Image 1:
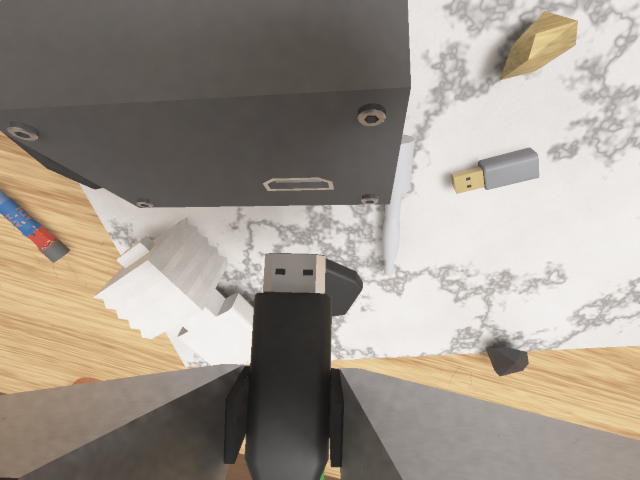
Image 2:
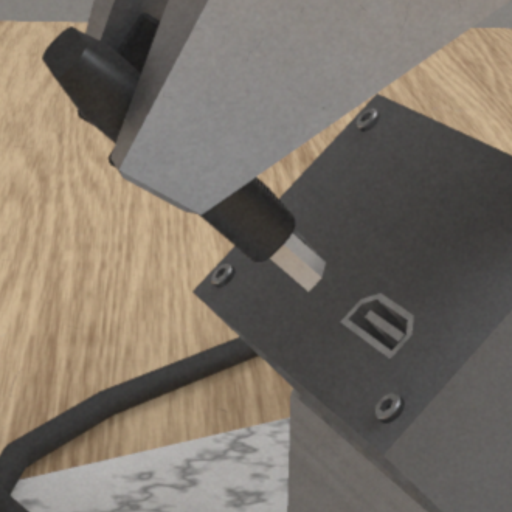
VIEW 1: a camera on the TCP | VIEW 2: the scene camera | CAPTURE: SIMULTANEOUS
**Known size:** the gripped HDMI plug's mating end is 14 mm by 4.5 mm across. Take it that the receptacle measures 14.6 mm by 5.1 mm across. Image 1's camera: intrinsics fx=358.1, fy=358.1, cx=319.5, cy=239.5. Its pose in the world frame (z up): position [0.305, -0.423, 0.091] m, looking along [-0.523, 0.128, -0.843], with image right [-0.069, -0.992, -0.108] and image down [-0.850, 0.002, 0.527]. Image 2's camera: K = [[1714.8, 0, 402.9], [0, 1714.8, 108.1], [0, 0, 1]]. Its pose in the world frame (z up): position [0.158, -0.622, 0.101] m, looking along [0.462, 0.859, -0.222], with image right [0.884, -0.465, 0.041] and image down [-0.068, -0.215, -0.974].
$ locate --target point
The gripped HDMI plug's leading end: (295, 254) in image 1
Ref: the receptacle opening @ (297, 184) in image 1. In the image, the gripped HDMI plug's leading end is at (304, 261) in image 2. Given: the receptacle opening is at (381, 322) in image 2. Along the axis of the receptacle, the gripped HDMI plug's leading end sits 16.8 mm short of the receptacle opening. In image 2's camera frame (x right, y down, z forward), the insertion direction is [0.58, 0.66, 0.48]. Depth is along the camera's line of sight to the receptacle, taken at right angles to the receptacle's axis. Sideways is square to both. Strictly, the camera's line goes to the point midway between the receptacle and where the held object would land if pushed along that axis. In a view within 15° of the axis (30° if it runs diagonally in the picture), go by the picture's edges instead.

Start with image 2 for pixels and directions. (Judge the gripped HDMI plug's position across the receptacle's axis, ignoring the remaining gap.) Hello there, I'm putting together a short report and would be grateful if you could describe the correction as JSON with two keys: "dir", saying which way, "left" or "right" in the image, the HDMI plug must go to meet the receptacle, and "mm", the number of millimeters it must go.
{"dir": "right", "mm": 2}

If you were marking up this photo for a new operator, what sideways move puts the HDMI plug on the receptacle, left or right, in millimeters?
Right, 2 mm
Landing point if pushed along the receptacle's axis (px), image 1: (298, 187)
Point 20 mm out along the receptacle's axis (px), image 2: (299, 239)
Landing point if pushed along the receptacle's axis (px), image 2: (372, 330)
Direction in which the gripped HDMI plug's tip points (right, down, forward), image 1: [0.03, -0.98, 0.19]

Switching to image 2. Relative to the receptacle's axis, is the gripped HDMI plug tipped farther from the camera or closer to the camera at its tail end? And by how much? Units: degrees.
0°

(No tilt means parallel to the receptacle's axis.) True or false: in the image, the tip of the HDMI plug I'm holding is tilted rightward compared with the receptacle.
True
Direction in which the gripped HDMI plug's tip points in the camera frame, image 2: [0.62, 0.61, 0.48]
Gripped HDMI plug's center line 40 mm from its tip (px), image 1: (287, 442)
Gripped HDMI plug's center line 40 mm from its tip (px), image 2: (109, 91)
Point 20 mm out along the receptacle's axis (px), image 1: (293, 266)

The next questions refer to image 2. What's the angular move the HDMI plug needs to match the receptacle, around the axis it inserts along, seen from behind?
8 degrees counterclockwise
